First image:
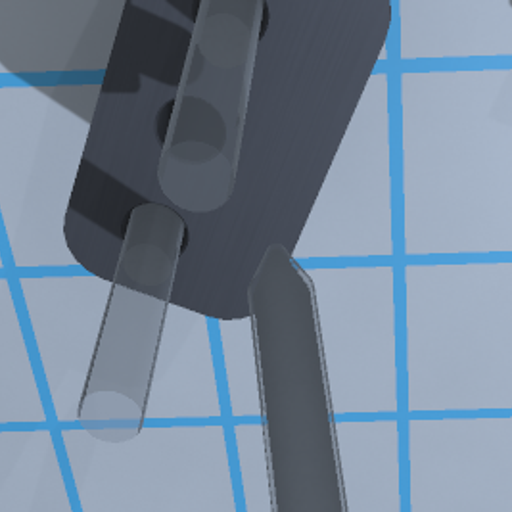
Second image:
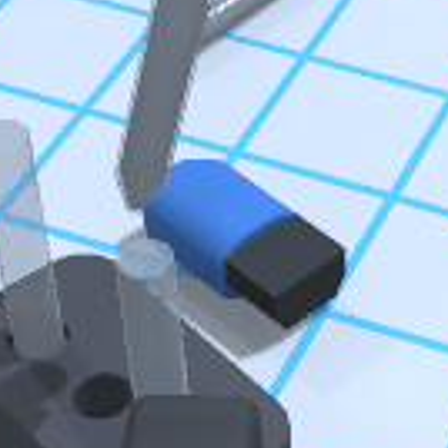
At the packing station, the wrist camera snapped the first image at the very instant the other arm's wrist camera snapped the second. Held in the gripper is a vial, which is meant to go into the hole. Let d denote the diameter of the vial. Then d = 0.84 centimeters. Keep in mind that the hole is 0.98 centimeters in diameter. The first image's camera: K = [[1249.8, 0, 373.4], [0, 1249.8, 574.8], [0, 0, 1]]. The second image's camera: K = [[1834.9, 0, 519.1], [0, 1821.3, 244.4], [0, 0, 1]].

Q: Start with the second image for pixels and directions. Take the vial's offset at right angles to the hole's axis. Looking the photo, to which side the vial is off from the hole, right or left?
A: Right
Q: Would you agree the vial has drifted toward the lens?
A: No
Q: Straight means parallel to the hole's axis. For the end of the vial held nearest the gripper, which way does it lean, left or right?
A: right
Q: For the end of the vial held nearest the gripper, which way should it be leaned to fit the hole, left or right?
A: left
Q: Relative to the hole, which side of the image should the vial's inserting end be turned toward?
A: Right
